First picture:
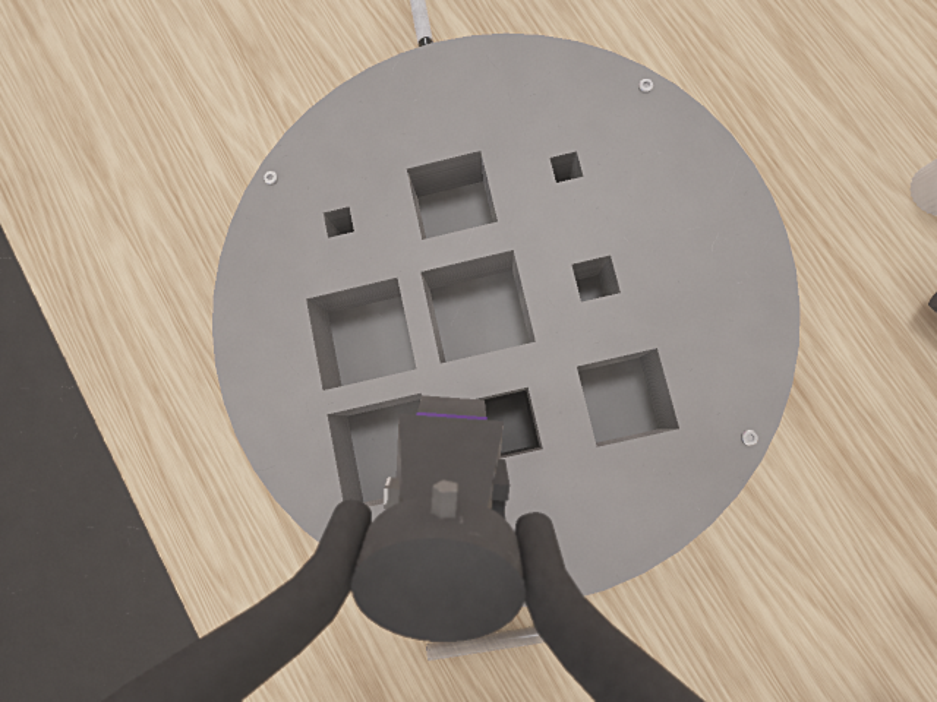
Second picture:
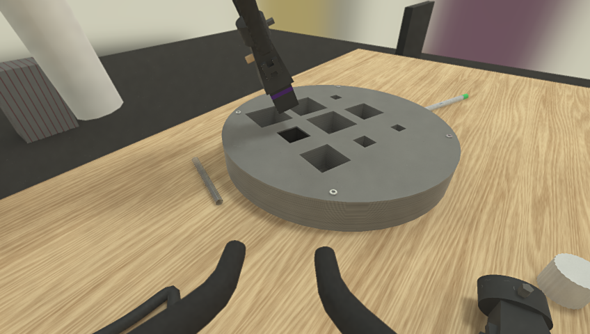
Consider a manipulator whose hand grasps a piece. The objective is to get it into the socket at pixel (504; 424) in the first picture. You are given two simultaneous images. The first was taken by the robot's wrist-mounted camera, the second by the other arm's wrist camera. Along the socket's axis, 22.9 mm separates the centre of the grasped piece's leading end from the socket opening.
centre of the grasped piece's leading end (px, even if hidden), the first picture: (451, 425)
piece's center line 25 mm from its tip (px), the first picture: (448, 458)
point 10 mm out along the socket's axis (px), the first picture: (504, 424)
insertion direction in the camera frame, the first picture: [0.07, 0.12, 0.99]
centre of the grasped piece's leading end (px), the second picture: (286, 104)
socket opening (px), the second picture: (293, 134)
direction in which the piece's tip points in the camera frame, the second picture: [0.32, 0.63, 0.71]
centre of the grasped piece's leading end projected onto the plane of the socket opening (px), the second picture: (286, 126)
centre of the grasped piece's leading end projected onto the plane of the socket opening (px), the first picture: (457, 426)

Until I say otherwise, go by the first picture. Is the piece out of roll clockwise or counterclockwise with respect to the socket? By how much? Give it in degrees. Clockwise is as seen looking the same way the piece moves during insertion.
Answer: 18° clockwise

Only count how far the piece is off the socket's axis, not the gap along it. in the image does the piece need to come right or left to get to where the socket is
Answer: right

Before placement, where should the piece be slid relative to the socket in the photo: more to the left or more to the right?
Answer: It should be slid more to the right.

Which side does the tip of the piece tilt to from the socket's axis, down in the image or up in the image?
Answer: up

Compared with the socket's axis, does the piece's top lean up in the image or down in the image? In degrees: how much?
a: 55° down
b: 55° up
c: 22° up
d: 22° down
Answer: d

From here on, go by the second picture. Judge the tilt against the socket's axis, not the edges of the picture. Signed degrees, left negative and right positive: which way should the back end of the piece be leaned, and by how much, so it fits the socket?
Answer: +19°

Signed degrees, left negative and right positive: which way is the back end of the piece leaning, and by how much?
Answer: -19°
